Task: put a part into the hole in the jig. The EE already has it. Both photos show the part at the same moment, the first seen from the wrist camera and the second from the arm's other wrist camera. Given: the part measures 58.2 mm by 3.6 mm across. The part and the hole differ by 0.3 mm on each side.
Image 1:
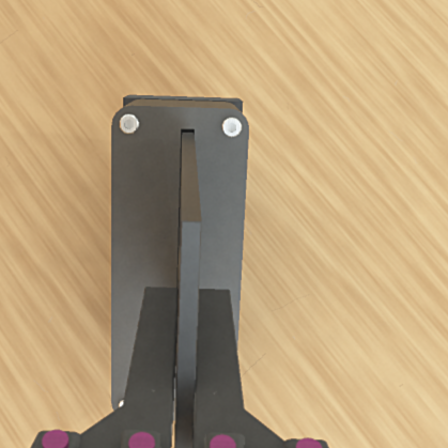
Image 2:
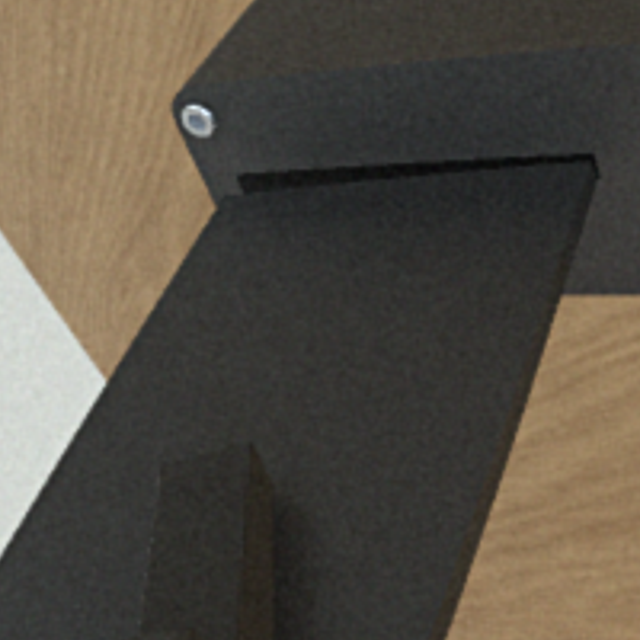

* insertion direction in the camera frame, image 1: [0.01, -0.27, 0.96]
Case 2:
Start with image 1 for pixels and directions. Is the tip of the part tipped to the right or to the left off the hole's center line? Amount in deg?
1 degree left
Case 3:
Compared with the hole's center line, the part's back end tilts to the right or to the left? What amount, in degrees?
1 degree right
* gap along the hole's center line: 3 mm
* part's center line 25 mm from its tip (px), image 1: [185, 251]
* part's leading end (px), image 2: [400, 187]
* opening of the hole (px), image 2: [407, 174]
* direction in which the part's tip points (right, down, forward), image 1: [-0.01, -0.34, 0.94]
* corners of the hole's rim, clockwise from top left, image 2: [234, 174], [594, 153], [601, 178], [244, 195]
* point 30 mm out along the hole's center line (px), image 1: [183, 246]
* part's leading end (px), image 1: [185, 225]
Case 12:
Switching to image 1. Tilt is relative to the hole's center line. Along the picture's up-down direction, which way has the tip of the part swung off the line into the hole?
Upward
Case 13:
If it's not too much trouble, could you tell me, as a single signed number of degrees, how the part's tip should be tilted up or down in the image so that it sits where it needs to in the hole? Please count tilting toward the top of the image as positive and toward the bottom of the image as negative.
-4°
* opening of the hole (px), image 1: [185, 222]
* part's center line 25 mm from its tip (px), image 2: [347, 296]
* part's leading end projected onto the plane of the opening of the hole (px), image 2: [408, 174]
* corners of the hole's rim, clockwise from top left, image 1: [180, 128], [194, 129], [188, 310], [176, 309]
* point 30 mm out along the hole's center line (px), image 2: [330, 308]
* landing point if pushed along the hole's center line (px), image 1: [185, 223]
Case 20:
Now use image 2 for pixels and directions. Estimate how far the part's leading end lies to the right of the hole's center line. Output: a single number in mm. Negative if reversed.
0
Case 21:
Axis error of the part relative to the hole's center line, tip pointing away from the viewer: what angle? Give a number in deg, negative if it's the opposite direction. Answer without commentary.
3
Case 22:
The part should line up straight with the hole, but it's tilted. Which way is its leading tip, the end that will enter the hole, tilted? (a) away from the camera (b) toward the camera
a
